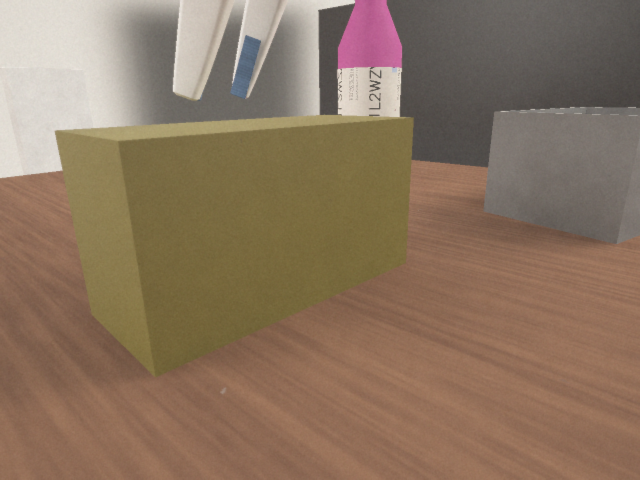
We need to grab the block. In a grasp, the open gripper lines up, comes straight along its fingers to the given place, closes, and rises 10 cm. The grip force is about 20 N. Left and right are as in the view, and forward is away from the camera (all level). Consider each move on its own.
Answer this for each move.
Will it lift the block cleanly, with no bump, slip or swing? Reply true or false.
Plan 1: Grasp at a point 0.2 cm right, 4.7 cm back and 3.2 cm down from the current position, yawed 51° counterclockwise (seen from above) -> true
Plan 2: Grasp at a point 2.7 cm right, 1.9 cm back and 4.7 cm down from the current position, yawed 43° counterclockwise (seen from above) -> true
